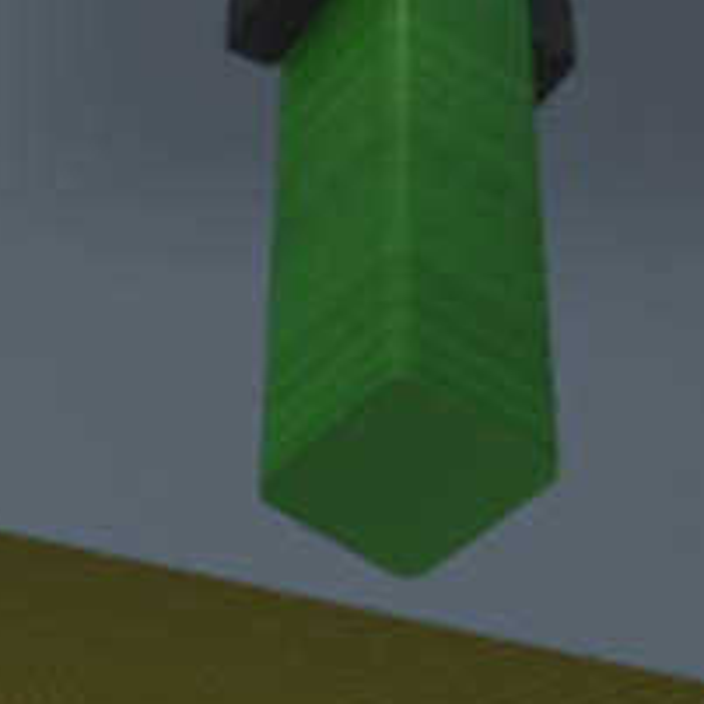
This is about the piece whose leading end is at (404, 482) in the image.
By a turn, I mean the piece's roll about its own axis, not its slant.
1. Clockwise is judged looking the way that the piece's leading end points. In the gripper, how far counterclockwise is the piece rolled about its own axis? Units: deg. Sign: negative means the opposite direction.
+9
